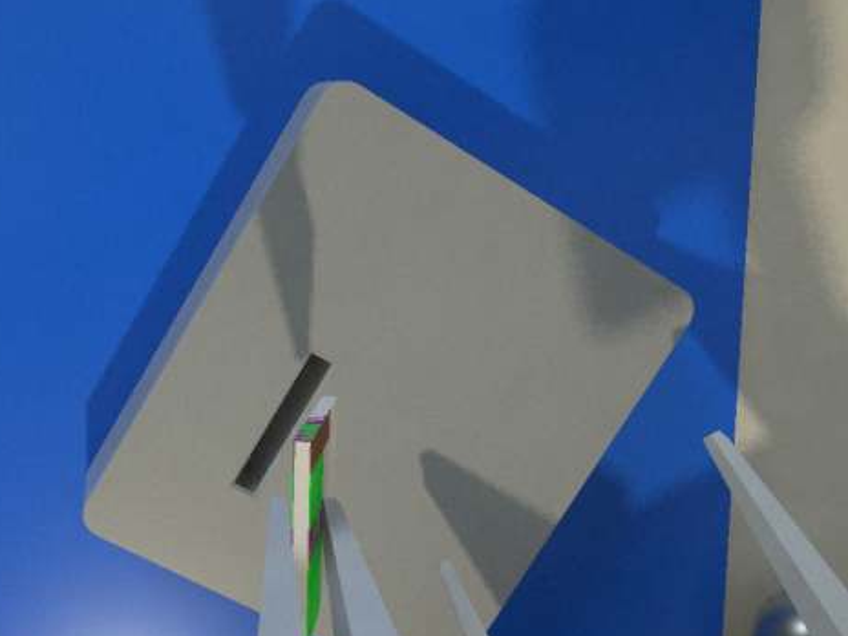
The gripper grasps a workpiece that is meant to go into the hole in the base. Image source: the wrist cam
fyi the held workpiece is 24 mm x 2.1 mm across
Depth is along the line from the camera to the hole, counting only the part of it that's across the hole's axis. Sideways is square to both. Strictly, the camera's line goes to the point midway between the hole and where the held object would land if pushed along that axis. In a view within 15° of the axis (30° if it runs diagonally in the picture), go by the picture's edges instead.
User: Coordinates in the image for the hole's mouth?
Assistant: [282, 425]

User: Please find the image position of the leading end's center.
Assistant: [328, 479]

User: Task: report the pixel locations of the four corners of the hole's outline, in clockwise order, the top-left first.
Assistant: [312, 353], [332, 364], [254, 494], [234, 484]

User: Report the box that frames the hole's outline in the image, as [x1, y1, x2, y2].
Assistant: [234, 353, 332, 494]

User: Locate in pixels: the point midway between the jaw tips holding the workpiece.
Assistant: [303, 511]

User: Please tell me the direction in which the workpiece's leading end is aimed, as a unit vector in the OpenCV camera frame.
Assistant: [0.16, -0.09, 0.98]

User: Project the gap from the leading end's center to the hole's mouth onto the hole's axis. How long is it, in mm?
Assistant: 26 mm

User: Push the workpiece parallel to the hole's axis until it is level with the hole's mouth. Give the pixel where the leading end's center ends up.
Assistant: [297, 421]

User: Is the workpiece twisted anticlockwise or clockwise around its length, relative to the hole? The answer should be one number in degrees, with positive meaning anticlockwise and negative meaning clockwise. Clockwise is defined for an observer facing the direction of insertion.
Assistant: 29.7

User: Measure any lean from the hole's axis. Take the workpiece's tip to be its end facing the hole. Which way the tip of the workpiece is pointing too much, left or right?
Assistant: It points too much to the right.

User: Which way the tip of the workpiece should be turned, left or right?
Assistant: It should be turned to the left.

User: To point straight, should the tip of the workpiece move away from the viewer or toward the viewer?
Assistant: toward

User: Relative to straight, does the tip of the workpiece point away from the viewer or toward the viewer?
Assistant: away
